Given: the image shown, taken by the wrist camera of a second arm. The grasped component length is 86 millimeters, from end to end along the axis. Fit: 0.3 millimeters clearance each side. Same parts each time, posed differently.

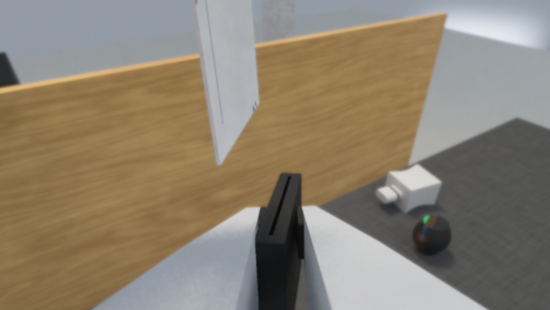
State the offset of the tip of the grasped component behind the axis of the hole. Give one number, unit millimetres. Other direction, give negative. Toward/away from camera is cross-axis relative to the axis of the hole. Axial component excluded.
-12.3
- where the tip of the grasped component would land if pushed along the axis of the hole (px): (249, 216)
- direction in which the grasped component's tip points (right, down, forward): [0.04, 0.83, 0.56]

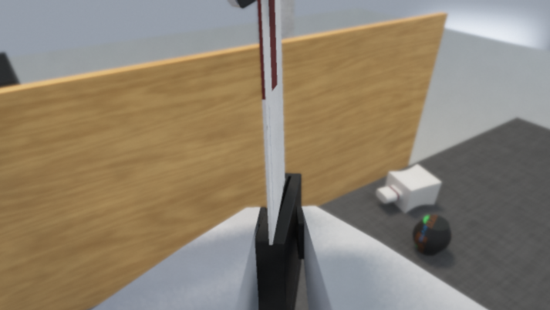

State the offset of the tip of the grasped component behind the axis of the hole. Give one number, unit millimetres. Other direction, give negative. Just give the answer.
-6.4
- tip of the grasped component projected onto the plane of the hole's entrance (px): (278, 207)
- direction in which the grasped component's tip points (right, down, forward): [0.02, 0.89, 0.46]

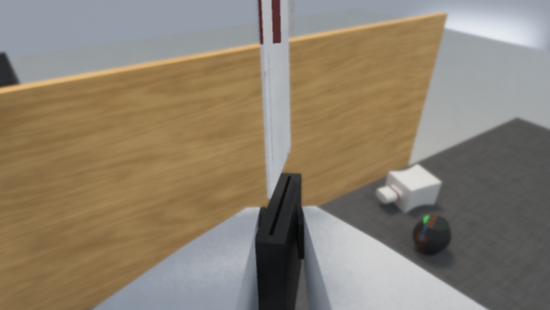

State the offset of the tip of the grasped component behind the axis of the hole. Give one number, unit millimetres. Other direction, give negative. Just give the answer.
0.0
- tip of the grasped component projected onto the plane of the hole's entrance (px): (282, 200)
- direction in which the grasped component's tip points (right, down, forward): [0.02, 0.89, 0.46]

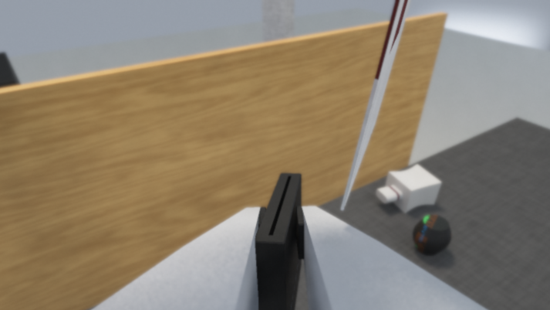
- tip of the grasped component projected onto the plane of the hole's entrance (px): (357, 200)
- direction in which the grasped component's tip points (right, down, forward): [-0.07, 0.68, 0.73]

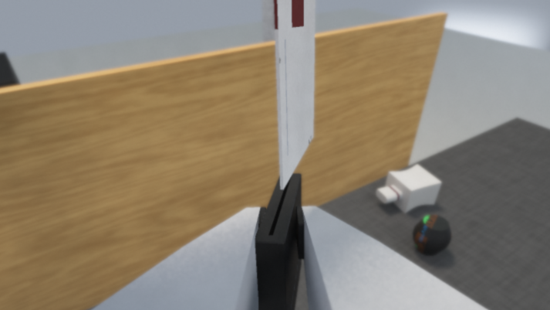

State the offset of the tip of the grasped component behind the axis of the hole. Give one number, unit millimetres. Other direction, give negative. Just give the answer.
-1.1
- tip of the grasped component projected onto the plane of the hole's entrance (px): (300, 201)
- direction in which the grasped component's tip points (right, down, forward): [0.02, 0.87, 0.50]

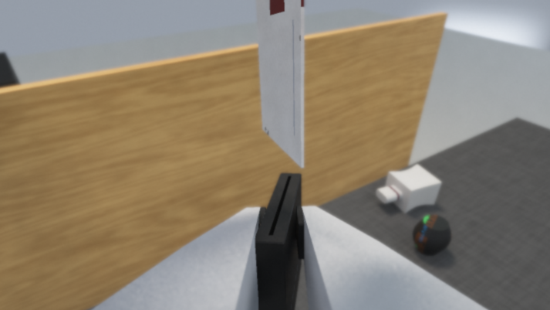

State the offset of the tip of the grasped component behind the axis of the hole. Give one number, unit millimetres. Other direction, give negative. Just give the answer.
3.6
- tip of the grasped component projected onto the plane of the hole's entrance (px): (281, 196)
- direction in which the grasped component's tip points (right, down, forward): [0.02, 0.89, 0.46]
